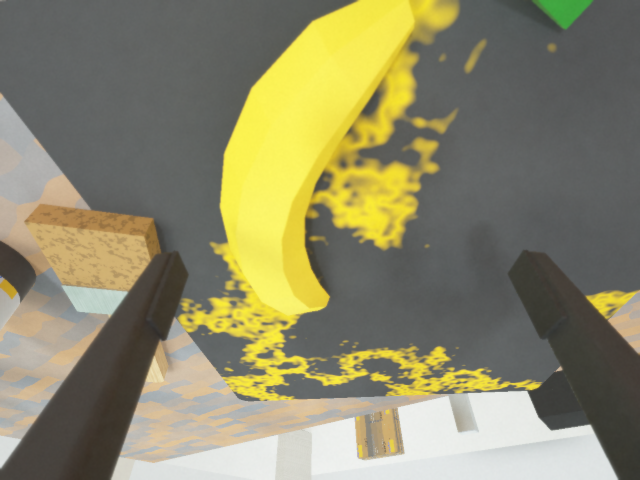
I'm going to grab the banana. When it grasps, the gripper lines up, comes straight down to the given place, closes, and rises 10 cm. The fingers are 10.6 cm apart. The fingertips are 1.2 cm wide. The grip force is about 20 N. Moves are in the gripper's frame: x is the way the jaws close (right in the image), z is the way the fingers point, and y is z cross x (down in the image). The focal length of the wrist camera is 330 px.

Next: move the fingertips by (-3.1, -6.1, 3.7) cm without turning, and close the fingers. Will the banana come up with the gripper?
No

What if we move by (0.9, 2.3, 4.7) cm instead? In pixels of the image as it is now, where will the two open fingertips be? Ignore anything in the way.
(246, 217) and (471, 216)
